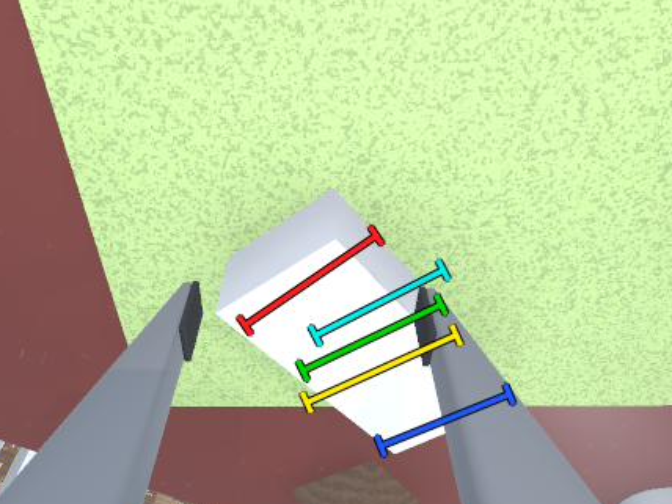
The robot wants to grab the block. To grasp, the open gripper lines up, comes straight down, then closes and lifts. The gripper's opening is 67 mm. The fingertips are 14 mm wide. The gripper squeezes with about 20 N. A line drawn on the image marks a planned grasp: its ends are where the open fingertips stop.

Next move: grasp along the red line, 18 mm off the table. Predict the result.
It's held firmly, and lifts cleanly.
